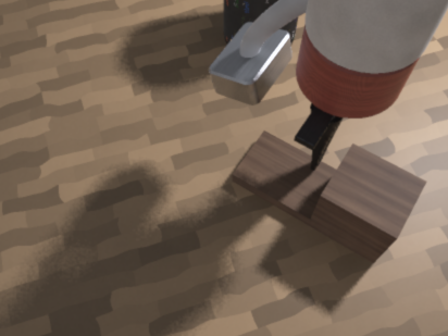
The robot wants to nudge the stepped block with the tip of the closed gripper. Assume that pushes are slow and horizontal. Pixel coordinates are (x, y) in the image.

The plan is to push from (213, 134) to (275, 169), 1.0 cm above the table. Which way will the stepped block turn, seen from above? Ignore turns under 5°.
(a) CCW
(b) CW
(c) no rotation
c
